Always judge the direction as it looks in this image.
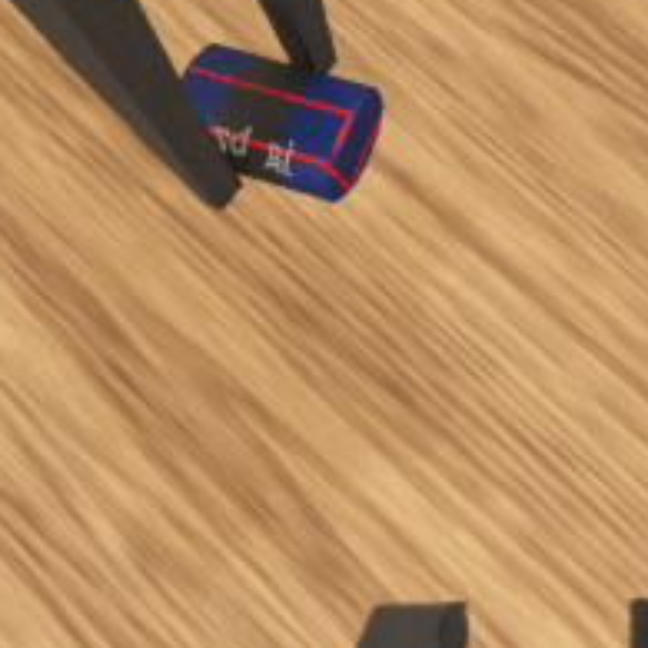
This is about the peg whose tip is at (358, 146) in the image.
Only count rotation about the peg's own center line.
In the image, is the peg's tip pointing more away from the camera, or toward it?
Toward
